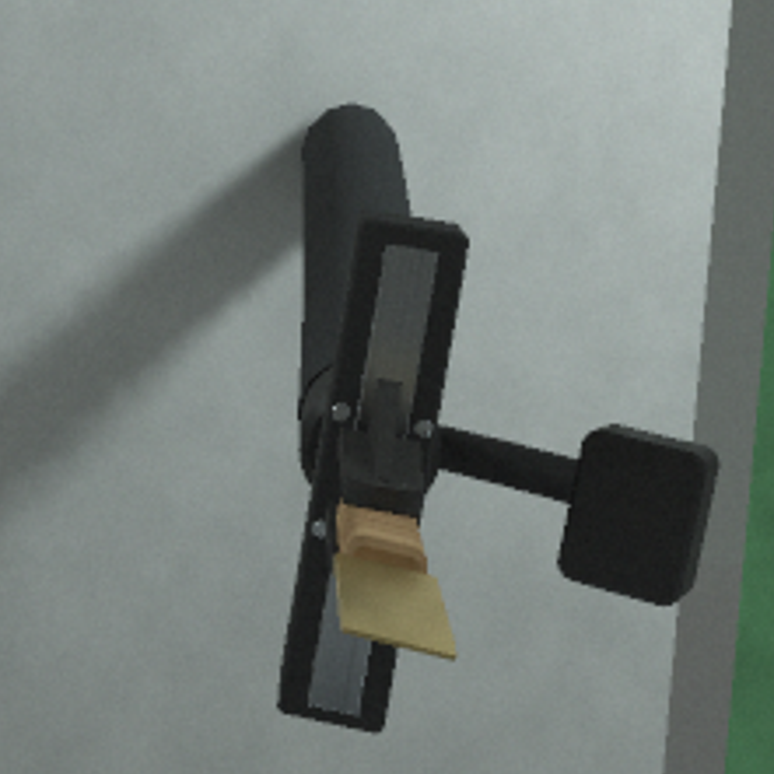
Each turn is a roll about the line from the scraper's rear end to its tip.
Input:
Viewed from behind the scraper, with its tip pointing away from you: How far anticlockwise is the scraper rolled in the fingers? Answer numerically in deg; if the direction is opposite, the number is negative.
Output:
+3
